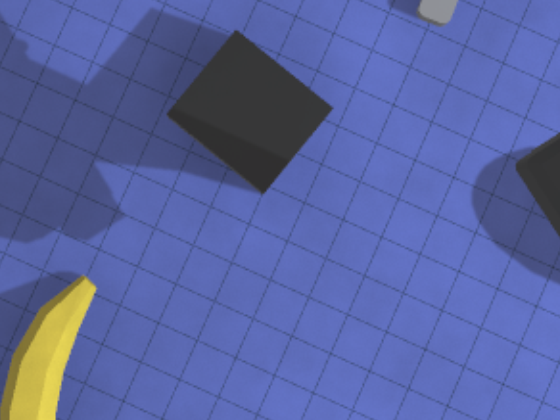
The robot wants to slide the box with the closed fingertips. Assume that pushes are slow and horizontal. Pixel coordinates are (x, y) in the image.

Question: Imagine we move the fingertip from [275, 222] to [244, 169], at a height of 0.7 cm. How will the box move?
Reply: It slides, and turns clockwise by about 15° (seen from above).
